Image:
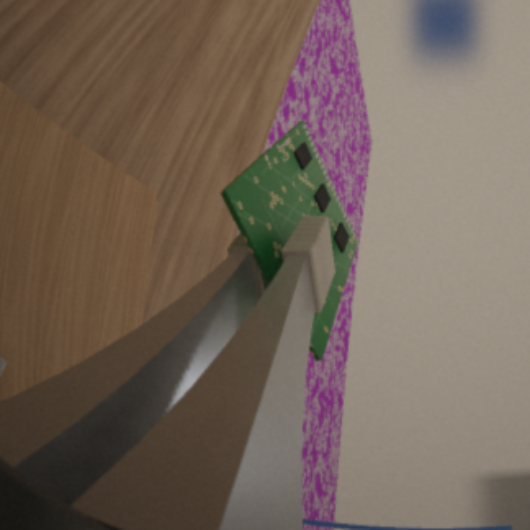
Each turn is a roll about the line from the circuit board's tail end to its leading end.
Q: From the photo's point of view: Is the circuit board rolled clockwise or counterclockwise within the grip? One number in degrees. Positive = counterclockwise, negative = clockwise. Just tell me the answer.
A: +19
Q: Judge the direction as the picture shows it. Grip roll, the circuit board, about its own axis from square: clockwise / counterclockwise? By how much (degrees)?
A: Counterclockwise, 19°
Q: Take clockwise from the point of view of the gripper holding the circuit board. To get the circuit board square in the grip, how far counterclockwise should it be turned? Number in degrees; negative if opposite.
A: -19
